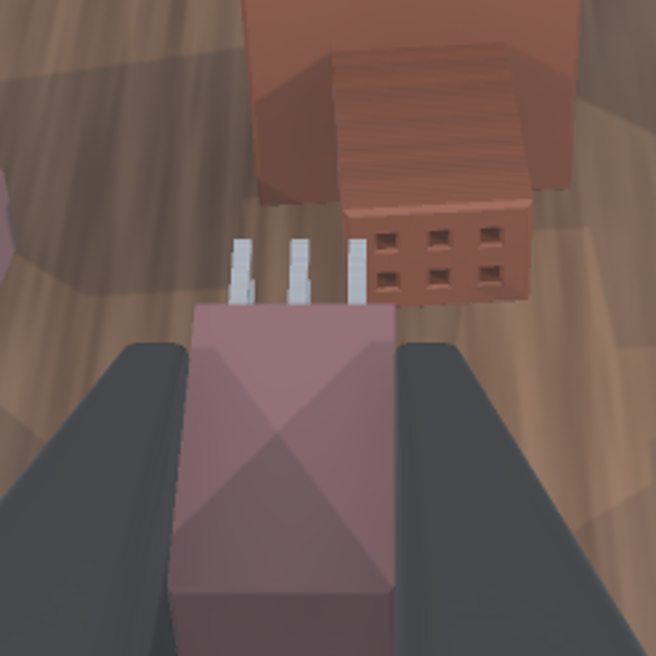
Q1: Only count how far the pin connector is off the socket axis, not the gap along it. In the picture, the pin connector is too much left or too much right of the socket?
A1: Too much left
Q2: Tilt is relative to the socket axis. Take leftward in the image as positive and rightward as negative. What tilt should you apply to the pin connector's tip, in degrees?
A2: 4°
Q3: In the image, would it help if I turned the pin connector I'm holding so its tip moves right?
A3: No
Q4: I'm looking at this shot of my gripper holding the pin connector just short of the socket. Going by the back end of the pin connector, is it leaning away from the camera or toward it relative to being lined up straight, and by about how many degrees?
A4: Away from the camera, 2°
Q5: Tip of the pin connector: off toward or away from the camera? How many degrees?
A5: Toward, 2°
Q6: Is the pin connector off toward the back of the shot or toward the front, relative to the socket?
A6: Toward the front
